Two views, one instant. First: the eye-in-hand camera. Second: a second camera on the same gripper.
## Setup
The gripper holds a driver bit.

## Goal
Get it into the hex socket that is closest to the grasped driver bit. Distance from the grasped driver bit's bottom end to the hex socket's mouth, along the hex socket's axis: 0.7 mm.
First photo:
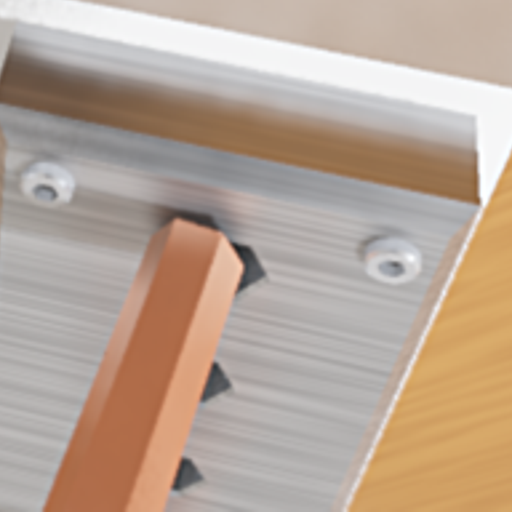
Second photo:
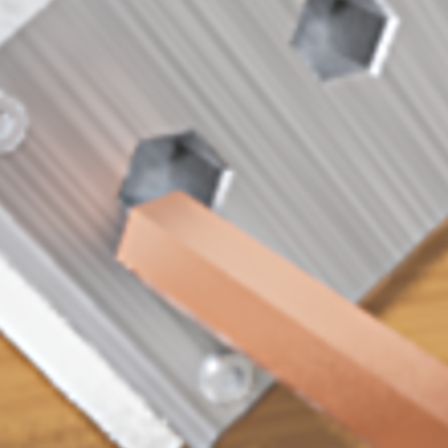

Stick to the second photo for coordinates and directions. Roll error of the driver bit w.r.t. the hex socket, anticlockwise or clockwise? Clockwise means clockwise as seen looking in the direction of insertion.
anticlockwise
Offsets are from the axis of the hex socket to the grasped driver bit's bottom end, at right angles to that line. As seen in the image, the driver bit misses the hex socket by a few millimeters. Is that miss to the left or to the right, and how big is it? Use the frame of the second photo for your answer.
To the left, 1.9 mm
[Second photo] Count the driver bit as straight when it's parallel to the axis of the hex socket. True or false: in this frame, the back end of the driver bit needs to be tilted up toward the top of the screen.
True
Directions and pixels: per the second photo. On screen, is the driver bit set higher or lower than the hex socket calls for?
lower
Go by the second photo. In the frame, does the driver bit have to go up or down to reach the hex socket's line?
It has to go up in the frame.
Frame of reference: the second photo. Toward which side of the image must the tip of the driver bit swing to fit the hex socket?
Right
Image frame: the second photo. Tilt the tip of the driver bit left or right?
Right
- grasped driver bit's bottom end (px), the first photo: (198, 246)
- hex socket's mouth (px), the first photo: (215, 268)
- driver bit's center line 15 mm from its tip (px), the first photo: (137, 415)
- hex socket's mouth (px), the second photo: (175, 185)
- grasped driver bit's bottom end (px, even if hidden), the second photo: (160, 236)
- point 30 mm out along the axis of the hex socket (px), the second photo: (372, 315)
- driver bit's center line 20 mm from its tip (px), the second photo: (318, 345)
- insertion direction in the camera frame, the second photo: [-0.60, -0.35, 0.72]
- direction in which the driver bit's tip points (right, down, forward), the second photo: [-0.69, -0.42, 0.59]
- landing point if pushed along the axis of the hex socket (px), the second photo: (156, 233)
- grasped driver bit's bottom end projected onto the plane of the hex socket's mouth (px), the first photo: (199, 239)
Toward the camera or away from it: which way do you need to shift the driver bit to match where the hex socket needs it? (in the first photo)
Away
